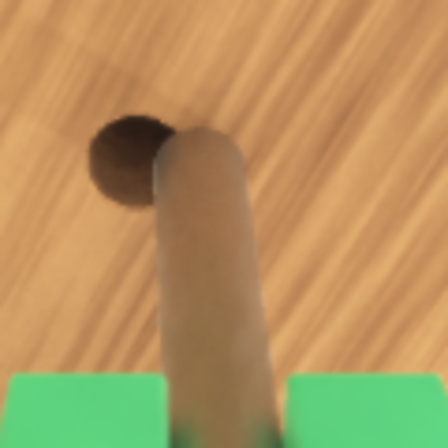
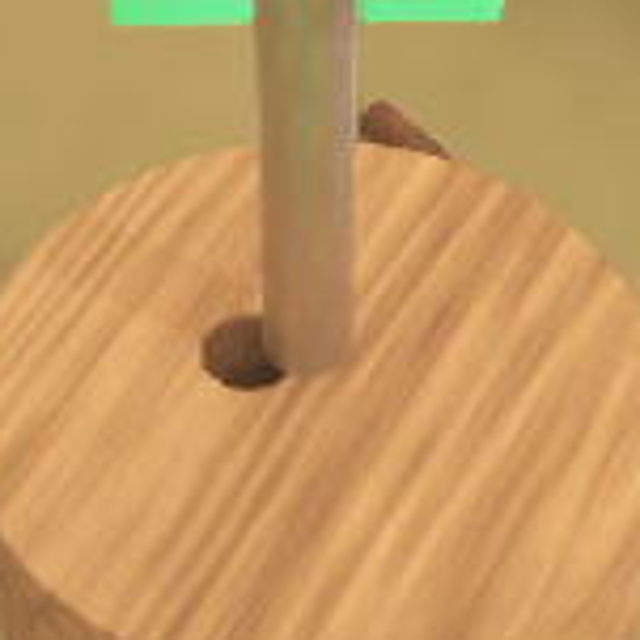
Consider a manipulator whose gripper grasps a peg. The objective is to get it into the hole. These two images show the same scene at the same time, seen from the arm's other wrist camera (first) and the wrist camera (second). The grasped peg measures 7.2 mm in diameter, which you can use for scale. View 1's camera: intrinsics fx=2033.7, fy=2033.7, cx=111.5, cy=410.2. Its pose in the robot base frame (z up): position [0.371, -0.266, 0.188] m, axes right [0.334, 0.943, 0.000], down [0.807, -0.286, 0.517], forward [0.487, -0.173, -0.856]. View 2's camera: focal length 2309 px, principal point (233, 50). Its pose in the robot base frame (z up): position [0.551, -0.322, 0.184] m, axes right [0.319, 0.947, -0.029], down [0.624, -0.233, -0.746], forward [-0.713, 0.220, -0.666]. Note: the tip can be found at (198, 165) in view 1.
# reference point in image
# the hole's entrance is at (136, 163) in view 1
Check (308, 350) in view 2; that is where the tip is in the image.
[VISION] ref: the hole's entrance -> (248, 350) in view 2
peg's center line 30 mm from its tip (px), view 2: (305, 76)
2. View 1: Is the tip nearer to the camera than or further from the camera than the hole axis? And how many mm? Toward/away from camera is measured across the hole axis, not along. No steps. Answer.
further, 0.4 mm
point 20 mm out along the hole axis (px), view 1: (139, 281)
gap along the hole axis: 0.2 mm
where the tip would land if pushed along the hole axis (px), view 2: (308, 351)
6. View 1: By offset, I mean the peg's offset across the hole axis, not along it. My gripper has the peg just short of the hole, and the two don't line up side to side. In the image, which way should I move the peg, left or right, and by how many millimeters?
Left, 4.8 mm
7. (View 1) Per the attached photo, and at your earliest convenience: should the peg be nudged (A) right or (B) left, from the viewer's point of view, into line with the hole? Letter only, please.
B
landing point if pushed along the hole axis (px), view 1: (198, 164)
